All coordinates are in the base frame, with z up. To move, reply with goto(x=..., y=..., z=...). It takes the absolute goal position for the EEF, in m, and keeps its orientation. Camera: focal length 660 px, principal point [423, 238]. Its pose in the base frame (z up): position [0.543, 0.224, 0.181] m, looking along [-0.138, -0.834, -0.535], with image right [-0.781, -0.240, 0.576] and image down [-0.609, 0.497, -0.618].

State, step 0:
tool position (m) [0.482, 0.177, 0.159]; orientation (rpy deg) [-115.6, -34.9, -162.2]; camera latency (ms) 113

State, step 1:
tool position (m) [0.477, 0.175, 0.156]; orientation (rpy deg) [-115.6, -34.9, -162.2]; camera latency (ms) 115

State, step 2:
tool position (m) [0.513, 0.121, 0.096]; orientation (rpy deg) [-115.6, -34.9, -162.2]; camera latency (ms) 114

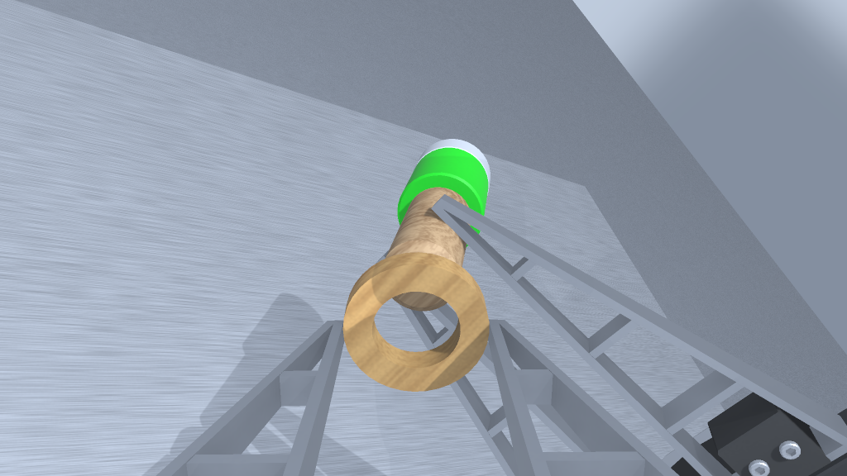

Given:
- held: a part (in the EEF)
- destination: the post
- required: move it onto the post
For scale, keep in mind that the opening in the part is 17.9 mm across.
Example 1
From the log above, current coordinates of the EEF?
[0.513, 0.121, 0.096]
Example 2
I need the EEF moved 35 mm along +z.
goto(x=0.513, y=0.121, z=0.131)
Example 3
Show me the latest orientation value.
[-115.6, -34.9, -162.2]
